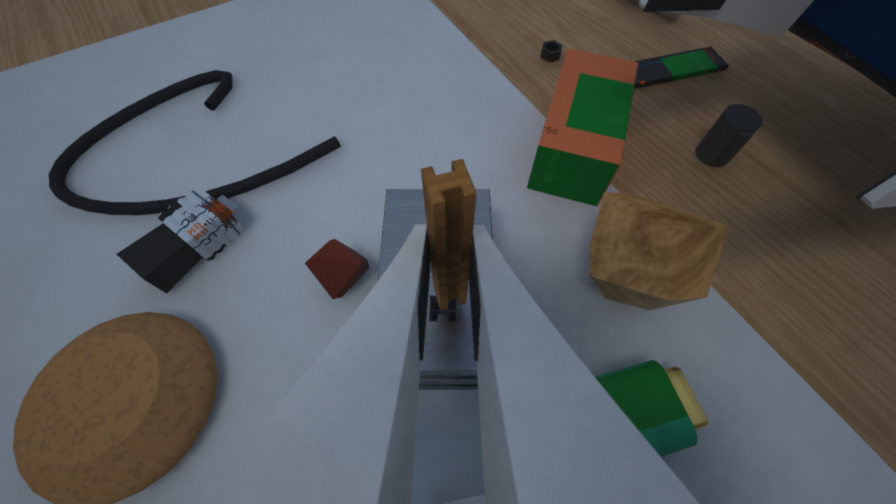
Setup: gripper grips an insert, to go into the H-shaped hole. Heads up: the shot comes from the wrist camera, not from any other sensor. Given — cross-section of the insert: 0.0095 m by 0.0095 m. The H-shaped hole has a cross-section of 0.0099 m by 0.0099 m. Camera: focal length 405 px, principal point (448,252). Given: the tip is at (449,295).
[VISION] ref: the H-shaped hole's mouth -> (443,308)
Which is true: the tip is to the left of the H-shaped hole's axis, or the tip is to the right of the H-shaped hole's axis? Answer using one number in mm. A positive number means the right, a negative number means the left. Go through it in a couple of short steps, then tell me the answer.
Tip at (449,295), H-shaped hole at (443,308)
Gap along the axis ≈ 7.2 mm
Pushed straight in, it lands at (449,302)
Its miss has a component of 6.7 px to the right
Scale that way ≈ 2.68 px/mm
Offset = 6.7 / 2.68 = 2.5 mm
So: 2.5

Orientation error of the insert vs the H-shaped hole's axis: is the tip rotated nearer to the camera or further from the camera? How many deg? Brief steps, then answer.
Tip at (449,295)
50 mm back along its center line: (448,223)
If it were straight, that would be at (449,219)
The difference has a component of 3.7 px nearer to the camera
At about 3.38 px/mm, that's 3.7 / 3.38 = 1.1 mm
Its tail end leans asin(1.1 / 50) = 1° that way, so its tip points further from the camera
So: 1° further

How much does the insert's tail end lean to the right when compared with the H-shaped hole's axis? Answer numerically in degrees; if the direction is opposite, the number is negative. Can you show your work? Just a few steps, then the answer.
Tip at (449,295)
50 mm back along its center line: (448,223)
If it were straight, that would be at (449,219)
The difference has a component of 1.0 px to the left
At about 4.01 px/mm, that's 1.0 / 4.01 = 0.2 mm
Its tail end leans asin(0.2 / 50) = 0° that way
So: 0

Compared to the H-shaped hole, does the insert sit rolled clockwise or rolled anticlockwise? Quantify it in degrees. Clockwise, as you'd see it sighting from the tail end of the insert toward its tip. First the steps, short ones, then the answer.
Across its tip, its midline runs from (438,298) to (461,292)
Matched to the H-shaped hole, that would run from (437,295) to (461,295)
So it's rolled about 17° anticlockwise
So: 17° anticlockwise

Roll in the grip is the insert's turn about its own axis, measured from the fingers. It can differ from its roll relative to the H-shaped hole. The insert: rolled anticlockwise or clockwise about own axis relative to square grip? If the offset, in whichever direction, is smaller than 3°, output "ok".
anticlockwise

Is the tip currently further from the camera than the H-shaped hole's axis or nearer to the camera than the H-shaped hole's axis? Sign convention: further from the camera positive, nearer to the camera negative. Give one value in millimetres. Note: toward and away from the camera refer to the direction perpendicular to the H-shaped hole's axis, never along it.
2.1

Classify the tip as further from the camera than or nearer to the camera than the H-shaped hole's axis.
further
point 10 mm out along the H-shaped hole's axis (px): (442,298)
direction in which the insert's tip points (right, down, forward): [0.01, 0.46, 0.89]
